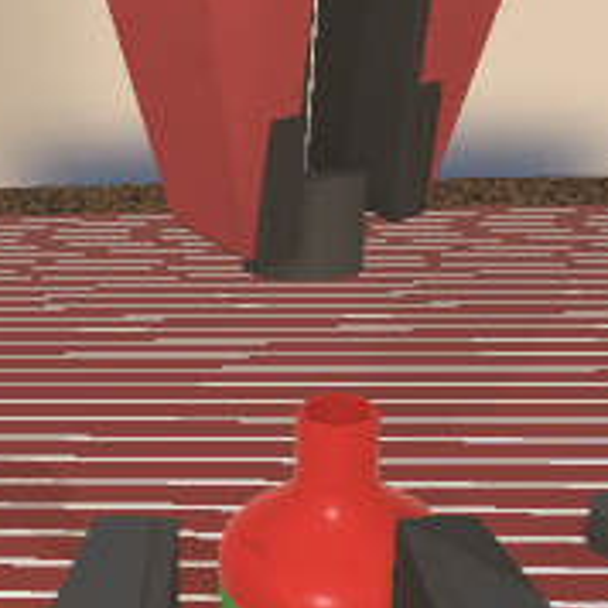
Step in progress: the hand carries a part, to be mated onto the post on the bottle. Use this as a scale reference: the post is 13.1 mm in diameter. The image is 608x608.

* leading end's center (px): x=302, y=269
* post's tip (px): x=337, y=410
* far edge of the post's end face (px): x=337, y=392
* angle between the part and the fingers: 16°
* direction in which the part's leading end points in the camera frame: [0.01, 0.95, 0.31]
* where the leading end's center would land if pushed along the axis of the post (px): x=303, y=400
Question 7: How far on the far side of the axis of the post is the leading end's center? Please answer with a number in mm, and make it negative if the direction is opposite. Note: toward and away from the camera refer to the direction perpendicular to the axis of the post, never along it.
3.6
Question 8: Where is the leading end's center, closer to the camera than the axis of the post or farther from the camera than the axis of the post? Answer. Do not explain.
farther
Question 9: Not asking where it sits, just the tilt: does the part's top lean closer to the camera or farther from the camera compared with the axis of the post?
farther
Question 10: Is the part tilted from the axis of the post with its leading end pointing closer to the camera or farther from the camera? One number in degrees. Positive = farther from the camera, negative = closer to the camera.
-7
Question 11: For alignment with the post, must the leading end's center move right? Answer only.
yes
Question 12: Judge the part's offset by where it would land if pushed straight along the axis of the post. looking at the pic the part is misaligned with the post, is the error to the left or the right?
to the left
